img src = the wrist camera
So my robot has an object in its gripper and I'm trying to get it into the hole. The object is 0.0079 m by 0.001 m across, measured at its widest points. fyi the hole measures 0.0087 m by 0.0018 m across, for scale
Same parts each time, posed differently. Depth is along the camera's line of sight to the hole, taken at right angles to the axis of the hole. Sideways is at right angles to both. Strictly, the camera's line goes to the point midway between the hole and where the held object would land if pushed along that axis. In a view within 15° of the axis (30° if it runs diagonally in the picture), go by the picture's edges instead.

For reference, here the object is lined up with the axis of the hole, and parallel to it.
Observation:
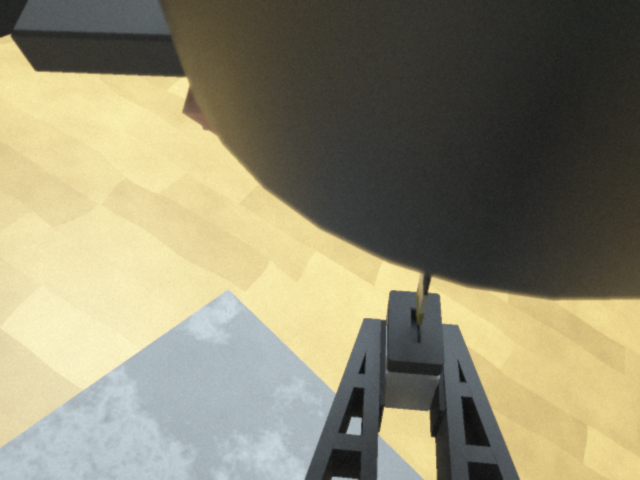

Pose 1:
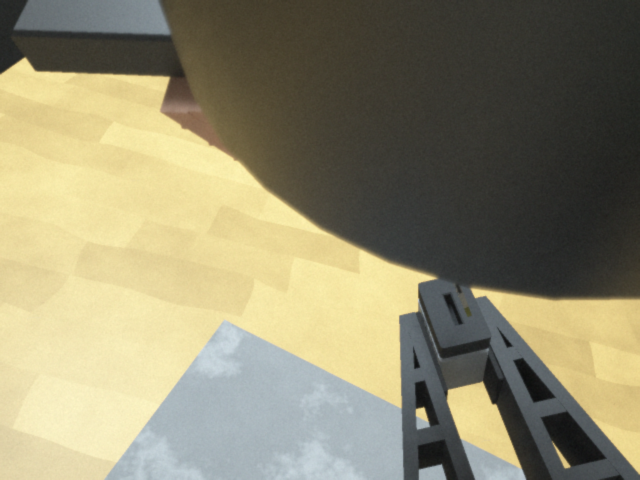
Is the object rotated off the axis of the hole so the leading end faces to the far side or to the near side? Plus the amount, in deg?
far side, 7°

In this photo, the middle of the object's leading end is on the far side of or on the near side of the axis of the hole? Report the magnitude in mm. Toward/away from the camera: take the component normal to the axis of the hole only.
near side, 4 mm
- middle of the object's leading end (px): x=463, y=300
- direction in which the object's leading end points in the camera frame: [0.39, 0.55, 0.74]

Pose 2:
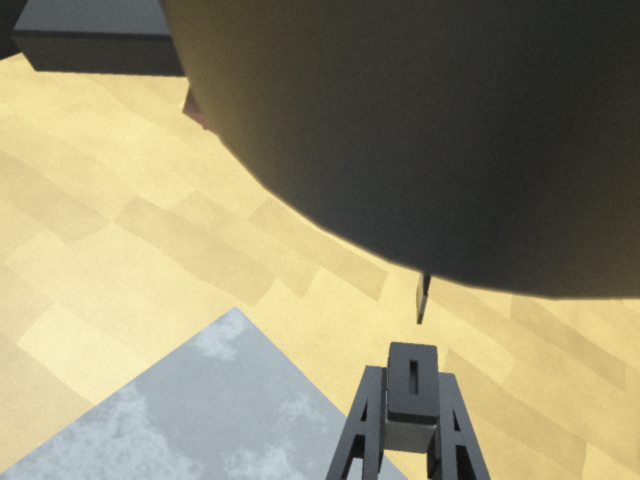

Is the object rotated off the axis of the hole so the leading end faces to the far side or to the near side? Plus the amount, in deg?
0°

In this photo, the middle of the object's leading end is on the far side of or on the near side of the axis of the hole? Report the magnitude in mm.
far side, 4 mm
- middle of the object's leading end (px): x=418, y=308
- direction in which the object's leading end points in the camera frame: [0.01, 0.68, 0.74]

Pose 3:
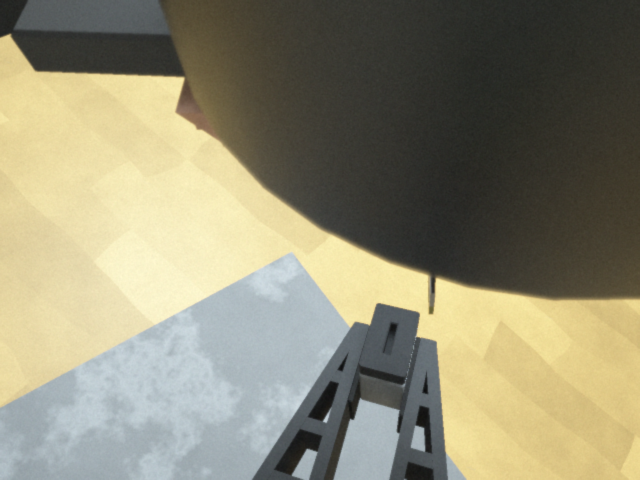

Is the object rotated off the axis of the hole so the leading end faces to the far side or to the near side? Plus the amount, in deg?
far side, 6°

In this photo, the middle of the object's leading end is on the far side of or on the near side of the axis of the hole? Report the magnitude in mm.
0 mm
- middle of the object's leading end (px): x=430, y=297
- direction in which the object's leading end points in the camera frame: [0.14, 0.53, 0.84]

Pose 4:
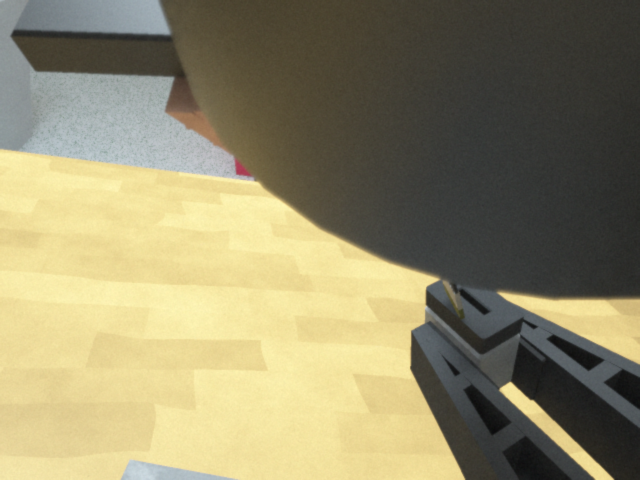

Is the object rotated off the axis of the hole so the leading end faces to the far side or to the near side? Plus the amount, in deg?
far side, 15°

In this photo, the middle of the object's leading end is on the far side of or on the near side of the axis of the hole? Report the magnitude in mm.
near side, 3 mm
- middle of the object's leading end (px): x=454, y=304
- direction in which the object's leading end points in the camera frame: [0.32, 0.60, 0.73]

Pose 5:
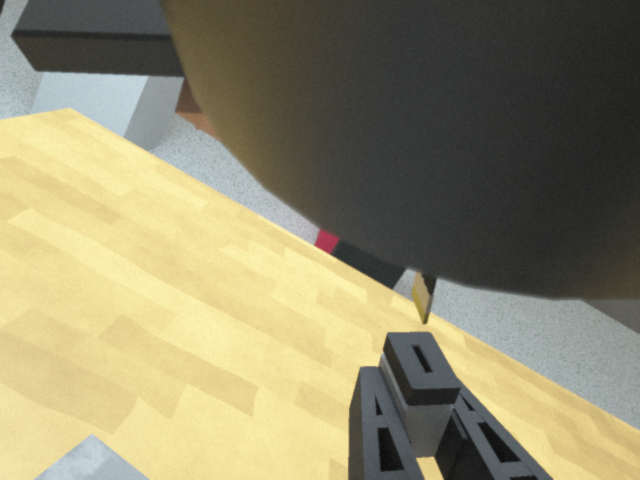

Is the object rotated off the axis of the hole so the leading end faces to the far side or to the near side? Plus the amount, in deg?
far side, 21°

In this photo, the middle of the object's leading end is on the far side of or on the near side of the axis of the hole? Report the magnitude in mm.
near side, 2 mm
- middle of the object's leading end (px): x=419, y=309
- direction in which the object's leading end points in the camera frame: [0.01, 0.68, 0.74]

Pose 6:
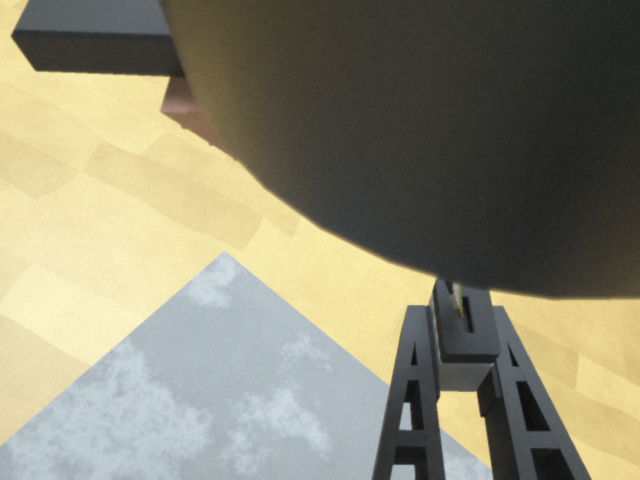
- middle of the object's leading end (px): x=459, y=301
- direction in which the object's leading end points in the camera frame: [0.38, 0.56, 0.74]

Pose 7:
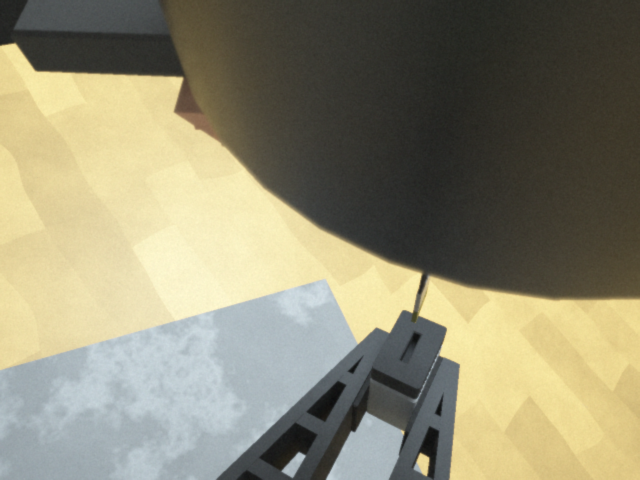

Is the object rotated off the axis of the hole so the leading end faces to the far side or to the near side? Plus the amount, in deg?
far side, 2°

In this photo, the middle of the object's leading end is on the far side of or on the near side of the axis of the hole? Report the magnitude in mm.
0 mm
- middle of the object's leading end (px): x=418, y=307
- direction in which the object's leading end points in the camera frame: [0.02, 0.66, 0.75]
